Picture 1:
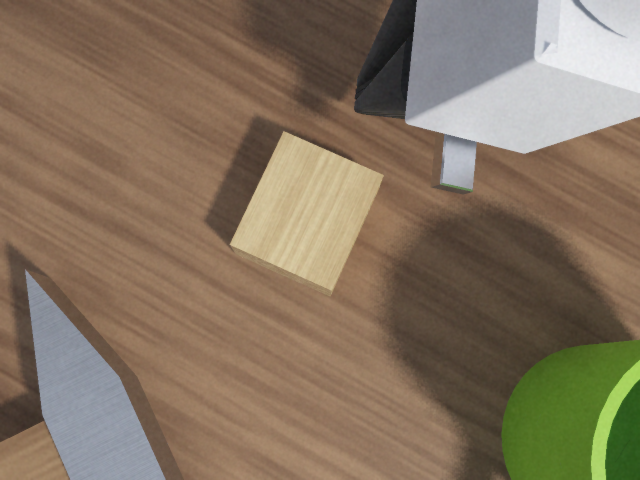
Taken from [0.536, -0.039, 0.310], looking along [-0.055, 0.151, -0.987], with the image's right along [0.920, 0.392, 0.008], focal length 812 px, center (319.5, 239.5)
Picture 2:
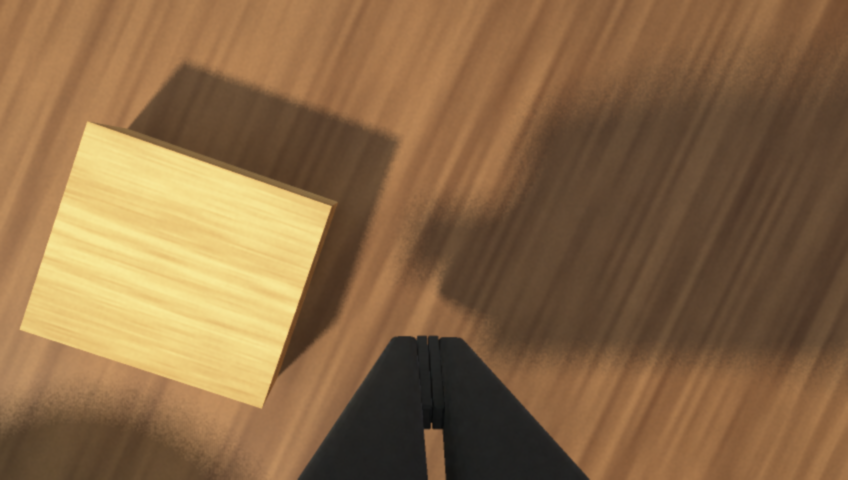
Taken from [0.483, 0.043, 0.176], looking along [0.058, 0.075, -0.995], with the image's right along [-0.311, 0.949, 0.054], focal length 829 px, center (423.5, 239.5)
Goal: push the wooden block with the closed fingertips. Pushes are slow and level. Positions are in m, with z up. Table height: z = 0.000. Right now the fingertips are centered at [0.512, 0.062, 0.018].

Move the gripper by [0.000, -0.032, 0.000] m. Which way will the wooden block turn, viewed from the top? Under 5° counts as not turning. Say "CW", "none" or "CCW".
none

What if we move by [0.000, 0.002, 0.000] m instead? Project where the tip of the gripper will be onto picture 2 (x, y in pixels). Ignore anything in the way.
[438, 349]
